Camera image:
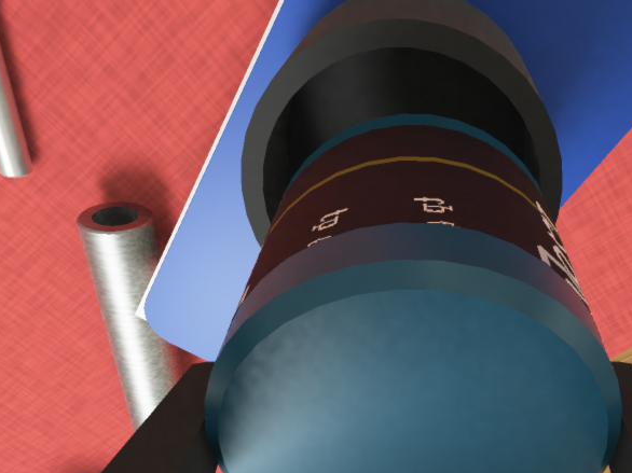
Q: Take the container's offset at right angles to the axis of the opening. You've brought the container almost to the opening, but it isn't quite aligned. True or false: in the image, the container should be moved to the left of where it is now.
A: True
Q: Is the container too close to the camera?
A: No.
